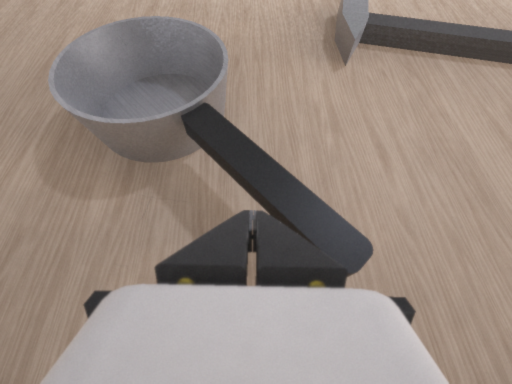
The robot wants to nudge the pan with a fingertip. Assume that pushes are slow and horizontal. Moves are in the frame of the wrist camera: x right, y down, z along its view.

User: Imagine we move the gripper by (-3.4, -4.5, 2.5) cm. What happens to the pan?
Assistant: It slides along with almost no turn.

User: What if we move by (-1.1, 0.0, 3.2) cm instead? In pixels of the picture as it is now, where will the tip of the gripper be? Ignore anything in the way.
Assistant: (237, 214)

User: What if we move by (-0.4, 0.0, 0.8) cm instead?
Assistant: (246, 218)

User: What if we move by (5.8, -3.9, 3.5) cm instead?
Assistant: (336, 158)
